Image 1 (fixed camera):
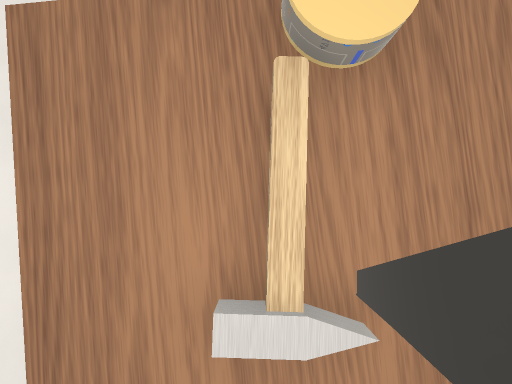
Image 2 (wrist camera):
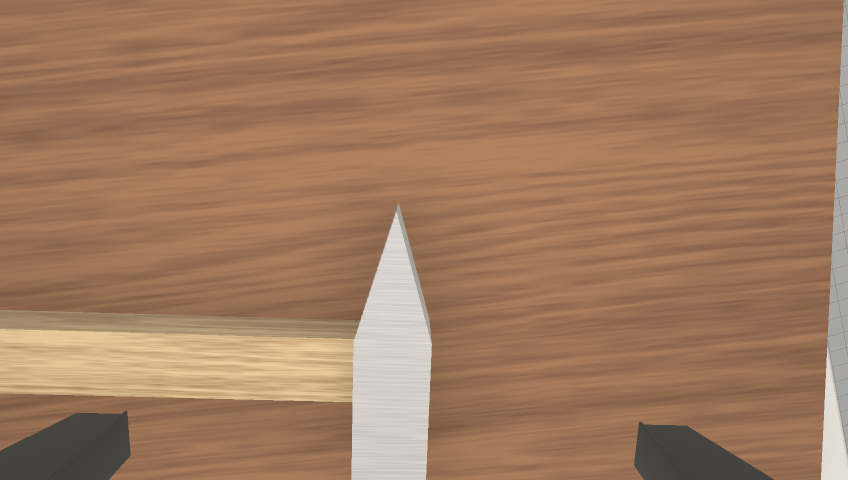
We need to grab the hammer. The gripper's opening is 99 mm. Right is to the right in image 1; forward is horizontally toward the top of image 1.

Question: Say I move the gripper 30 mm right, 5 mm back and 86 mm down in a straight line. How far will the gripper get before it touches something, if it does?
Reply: All the way
